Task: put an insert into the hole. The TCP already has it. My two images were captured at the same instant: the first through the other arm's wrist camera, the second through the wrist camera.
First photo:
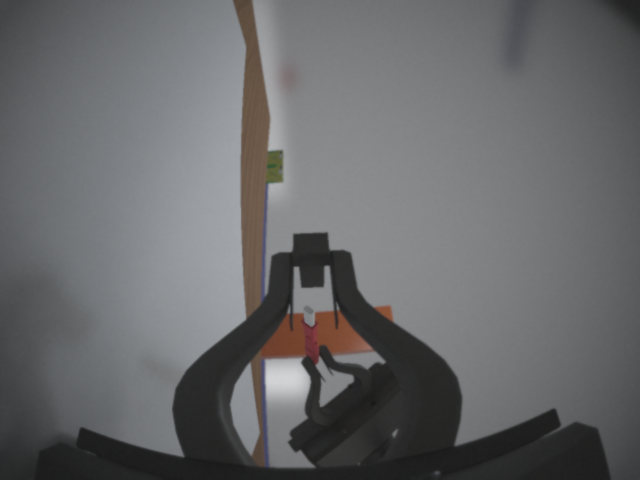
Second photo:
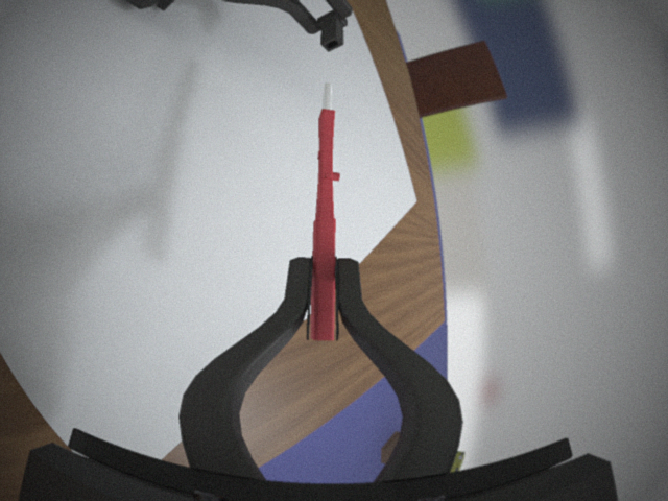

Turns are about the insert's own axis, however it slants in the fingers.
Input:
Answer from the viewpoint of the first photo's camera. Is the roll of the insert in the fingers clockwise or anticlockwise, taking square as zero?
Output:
Anticlockwise

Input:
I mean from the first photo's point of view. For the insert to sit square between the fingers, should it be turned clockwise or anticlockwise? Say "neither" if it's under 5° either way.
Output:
Clockwise

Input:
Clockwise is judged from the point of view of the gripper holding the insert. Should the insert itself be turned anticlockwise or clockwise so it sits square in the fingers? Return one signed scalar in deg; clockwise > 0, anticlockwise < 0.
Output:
-12
